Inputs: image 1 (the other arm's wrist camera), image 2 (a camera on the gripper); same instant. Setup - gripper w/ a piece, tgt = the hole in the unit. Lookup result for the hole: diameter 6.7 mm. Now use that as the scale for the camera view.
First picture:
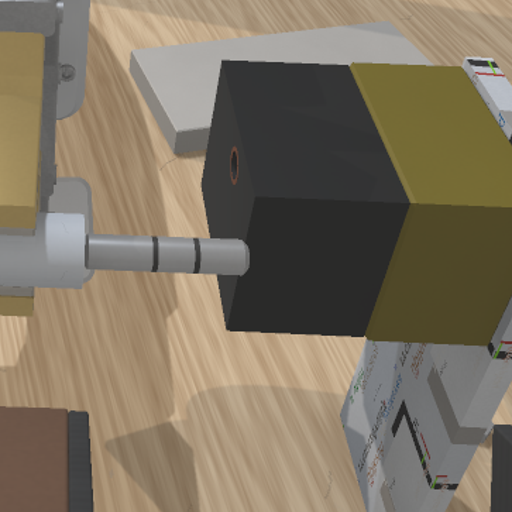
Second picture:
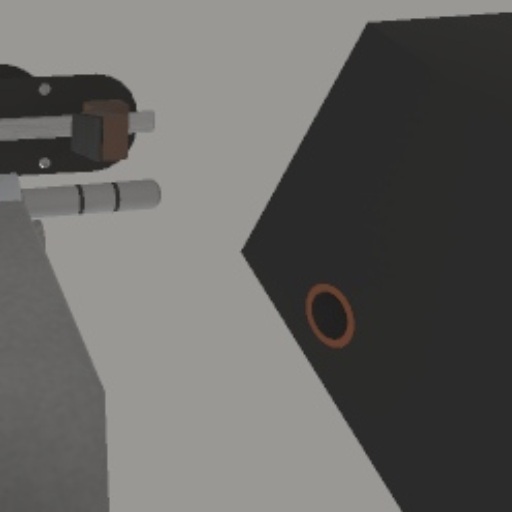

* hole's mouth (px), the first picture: [234, 165]
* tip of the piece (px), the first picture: [246, 257]
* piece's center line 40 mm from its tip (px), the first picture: [27, 248]
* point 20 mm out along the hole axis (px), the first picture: [147, 161]
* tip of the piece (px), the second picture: [156, 193]
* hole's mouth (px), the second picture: [328, 315]
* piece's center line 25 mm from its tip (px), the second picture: [40, 202]
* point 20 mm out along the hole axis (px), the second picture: [189, 327]
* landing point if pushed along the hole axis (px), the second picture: [184, 191]
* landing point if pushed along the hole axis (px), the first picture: [280, 259]
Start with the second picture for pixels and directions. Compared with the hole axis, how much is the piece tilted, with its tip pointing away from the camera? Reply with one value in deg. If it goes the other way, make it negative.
-1
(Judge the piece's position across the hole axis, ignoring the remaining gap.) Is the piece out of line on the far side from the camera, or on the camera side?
On the far side from the camera, 36.8 mm.
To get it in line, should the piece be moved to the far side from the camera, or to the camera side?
To the camera side, 36.8 mm.
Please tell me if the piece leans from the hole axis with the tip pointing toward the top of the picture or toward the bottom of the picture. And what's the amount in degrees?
0°
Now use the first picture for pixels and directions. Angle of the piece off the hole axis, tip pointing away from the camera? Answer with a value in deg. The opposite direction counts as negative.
1
